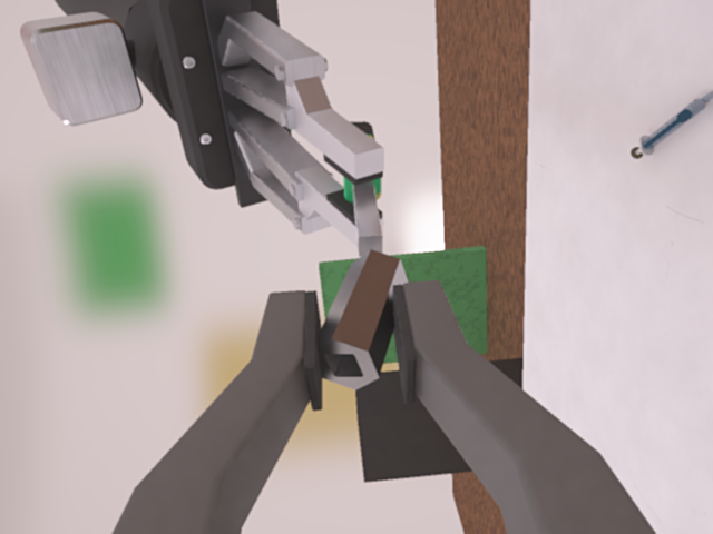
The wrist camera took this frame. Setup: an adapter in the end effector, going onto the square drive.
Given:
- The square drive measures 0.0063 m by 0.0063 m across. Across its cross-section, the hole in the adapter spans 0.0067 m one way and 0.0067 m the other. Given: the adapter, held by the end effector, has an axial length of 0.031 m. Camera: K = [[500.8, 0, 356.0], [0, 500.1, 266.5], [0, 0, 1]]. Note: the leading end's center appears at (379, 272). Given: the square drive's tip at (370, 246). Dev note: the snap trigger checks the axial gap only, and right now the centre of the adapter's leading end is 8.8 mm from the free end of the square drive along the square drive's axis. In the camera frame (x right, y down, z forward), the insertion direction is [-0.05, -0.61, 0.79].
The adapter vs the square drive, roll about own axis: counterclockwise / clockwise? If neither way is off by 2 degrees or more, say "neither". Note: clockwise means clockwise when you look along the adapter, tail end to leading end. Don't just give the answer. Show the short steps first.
Across its leading end, its midline runs from (356, 275) to (404, 270)
Matched to the square drive, that would run from (354, 269) to (405, 276)
So it's rolled about 17° counterclockwise
Answer: Counterclockwise
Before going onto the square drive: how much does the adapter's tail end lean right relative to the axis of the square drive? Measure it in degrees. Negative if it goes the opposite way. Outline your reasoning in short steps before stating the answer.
Leading end at (379, 272)
30 mm back along its center line: (345, 362)
If it were straight, that would be at (393, 364)
The difference has a component of 47.3 px left
At about 4.95 px/mm, that's 47.3 / 4.95 = 9.6 mm
Its tail end leans asin(9.6 / 30) = 19° that way, so its leading end points right
Answer: -19
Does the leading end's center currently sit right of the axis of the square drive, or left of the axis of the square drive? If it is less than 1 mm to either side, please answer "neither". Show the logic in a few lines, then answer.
Leading end at (379, 272), square drive at (370, 246)
Gap along the axis ≈ 8.8 mm
Pushed straight on, it lands at (377, 252)
Its miss has a component of 5.7 px right
Scale that way ≈ 3.83 px/mm
Offset = 5.7 / 3.83 = 1.5 mm
Answer: Right
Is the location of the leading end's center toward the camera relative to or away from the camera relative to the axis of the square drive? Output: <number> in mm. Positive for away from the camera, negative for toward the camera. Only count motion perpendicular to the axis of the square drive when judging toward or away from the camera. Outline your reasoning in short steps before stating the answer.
Leading end at (379, 272), square drive at (370, 246)
Gap along the axis ≈ 8.8 mm
Pushed straight on, it lands at (377, 252)
Its miss has a component of 6.8 px away from the camera
Scale that way ≈ 3.11 px/mm
Offset = 6.8 / 3.11 = 2.2 mm
Answer: +2.2
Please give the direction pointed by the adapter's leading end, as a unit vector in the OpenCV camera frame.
[0.27, -0.60, 0.75]
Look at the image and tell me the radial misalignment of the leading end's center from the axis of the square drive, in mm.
2.6 mm
